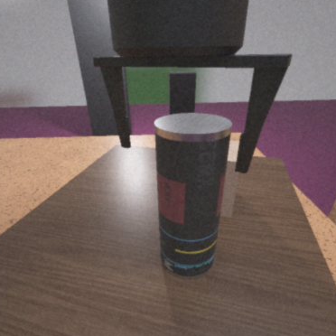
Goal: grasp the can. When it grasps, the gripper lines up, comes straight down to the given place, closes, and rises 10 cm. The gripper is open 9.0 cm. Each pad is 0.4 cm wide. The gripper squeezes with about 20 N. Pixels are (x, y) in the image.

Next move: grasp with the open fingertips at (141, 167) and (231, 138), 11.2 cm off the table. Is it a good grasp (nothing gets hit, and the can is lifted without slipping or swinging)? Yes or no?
Yes
